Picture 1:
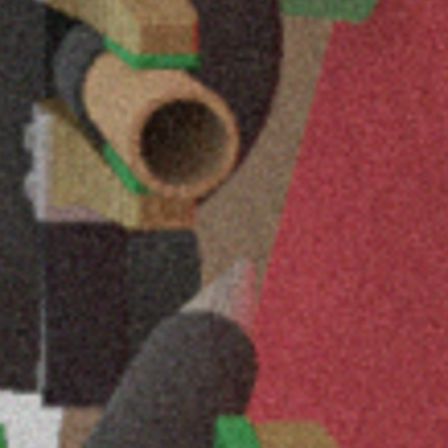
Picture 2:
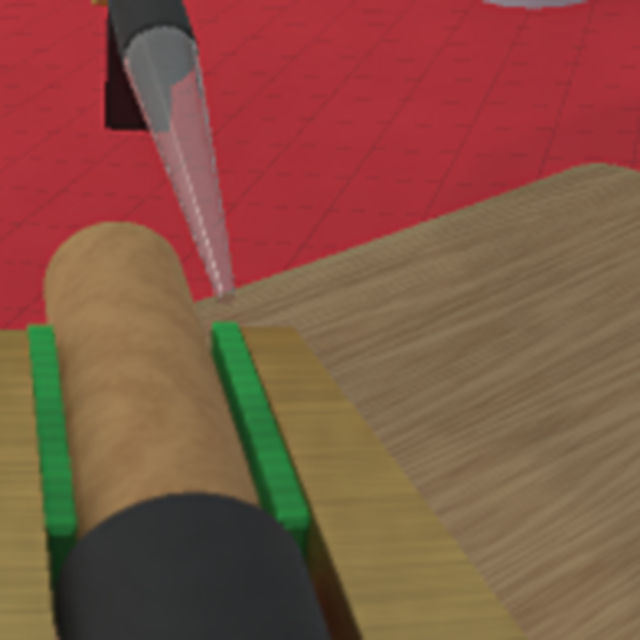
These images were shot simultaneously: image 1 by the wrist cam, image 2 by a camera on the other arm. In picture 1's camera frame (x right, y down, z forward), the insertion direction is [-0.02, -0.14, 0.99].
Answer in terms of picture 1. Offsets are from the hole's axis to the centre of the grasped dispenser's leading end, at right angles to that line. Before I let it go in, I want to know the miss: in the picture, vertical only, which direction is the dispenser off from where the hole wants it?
Down
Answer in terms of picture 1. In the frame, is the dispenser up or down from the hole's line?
It's down from the line in the frame.
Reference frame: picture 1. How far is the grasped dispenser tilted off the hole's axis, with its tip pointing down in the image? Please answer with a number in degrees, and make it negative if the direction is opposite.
+2
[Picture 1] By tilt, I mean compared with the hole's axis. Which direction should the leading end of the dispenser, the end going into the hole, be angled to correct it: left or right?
left
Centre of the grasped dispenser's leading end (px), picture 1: (245, 266)
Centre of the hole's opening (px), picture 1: (183, 143)
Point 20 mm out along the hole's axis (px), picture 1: (214, 172)
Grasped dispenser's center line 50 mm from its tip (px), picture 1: (194, 377)
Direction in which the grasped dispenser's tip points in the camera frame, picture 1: [0.24, -0.11, 0.97]
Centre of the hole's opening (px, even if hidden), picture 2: (113, 284)
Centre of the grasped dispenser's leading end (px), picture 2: (226, 298)
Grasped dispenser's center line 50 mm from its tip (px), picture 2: (156, 40)
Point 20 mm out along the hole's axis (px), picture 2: (95, 203)
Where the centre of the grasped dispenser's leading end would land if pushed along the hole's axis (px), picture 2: (241, 337)
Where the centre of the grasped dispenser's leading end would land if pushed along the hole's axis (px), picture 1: (231, 250)
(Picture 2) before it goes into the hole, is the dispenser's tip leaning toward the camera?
no
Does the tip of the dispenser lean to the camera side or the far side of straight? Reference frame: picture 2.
It leans to the far side, by 15°.
